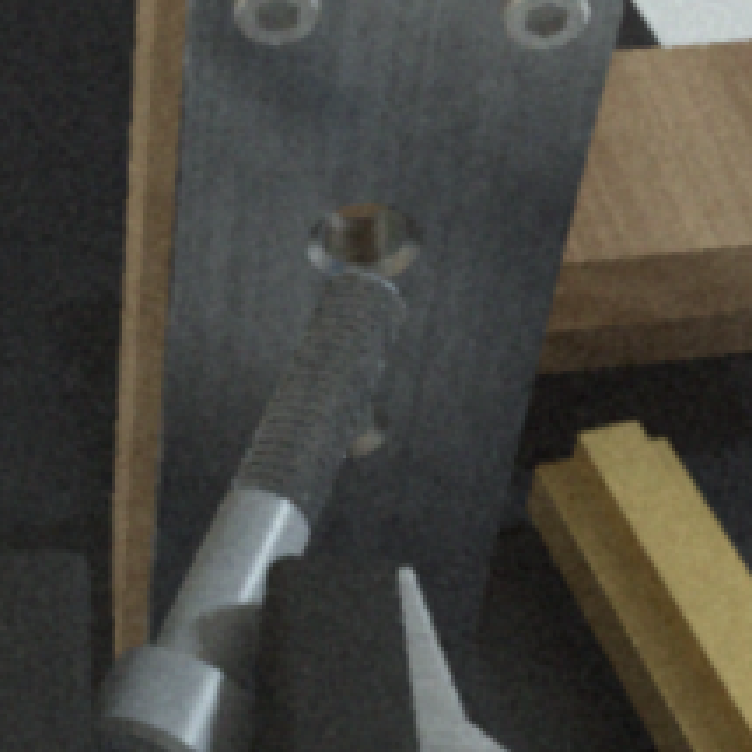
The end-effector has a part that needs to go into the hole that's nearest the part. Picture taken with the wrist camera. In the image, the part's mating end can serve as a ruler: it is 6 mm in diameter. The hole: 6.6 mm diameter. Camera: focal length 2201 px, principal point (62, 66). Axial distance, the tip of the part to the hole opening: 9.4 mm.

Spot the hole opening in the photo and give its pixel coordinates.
(364, 243)

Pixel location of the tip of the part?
(366, 299)

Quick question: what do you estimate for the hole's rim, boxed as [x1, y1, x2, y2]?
[319, 212, 409, 273]

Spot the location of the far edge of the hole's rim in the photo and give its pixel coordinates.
(368, 273)

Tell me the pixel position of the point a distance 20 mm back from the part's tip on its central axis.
(265, 519)

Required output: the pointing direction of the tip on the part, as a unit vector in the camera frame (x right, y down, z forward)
[0.41, -0.63, 0.66]

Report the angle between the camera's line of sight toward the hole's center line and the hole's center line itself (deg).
47 degrees

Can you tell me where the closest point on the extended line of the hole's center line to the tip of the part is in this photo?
(376, 339)

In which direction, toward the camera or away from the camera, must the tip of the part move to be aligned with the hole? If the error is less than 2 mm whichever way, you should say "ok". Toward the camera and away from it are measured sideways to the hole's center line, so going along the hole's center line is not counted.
Away

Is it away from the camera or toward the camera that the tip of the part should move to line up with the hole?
Away

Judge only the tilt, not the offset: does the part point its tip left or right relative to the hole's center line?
Right

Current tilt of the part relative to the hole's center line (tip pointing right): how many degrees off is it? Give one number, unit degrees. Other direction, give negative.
24

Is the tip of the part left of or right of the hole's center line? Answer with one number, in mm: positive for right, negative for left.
0

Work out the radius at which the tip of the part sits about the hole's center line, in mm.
4 mm
